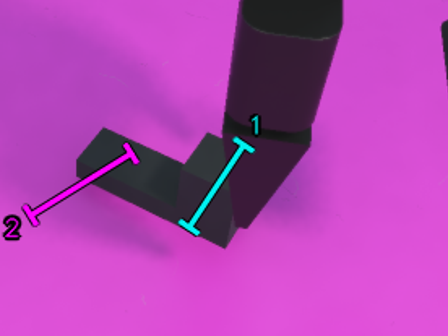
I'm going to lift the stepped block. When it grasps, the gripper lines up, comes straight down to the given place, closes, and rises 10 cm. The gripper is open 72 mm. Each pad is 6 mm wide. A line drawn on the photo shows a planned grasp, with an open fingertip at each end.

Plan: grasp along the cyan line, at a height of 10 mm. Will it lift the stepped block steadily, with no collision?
Yes
